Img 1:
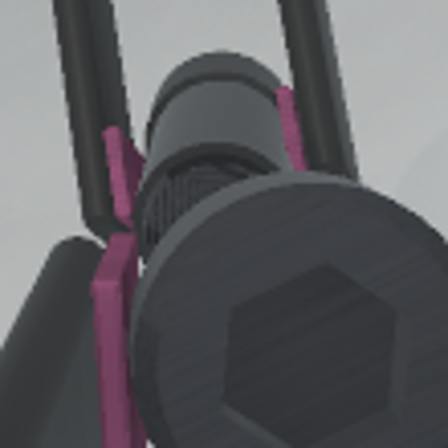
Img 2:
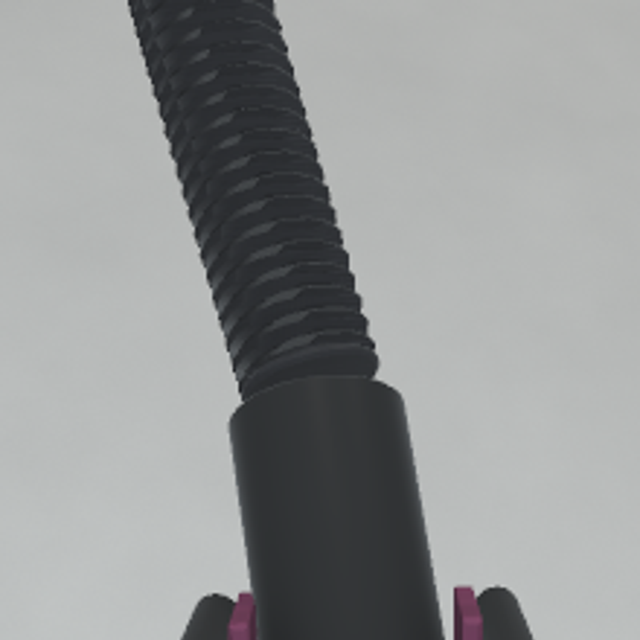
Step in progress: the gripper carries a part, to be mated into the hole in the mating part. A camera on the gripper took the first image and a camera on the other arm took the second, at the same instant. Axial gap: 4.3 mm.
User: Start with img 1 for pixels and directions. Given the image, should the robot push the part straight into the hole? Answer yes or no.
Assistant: No. Swing the part's rear end 5.9 degrees to the left and 6.2 degrees toward the bottom of the picture, pivoting on its tip. Then push it straight in.
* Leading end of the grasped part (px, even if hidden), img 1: (217, 233)
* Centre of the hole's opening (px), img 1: (217, 225)
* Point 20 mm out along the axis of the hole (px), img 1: (215, 260)
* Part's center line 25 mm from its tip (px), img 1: (234, 256)
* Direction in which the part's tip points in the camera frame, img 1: [-0.19, -0.17, 0.97]
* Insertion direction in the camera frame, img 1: [-0.09, -0.28, 0.96]
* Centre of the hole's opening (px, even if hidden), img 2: (316, 415)
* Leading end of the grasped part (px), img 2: (312, 386)
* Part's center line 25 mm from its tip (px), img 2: (262, 217)
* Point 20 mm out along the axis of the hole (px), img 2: (295, 281)
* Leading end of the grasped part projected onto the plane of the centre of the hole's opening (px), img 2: (316, 415)
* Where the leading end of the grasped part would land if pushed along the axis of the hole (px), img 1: (217, 226)
